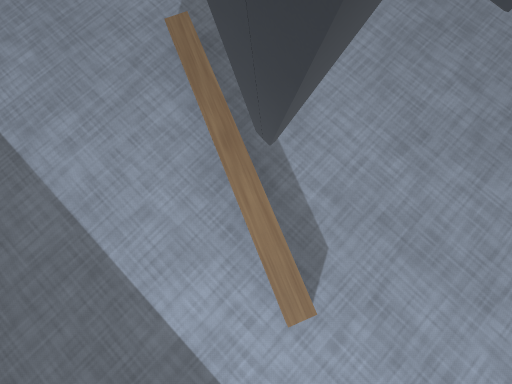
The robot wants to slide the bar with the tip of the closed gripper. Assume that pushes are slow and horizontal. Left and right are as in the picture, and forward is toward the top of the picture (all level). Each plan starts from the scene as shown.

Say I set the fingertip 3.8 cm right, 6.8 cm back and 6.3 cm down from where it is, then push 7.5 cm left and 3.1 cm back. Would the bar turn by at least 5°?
Yes

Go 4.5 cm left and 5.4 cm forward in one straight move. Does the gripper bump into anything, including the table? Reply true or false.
false

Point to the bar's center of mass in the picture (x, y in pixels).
[232, 152]
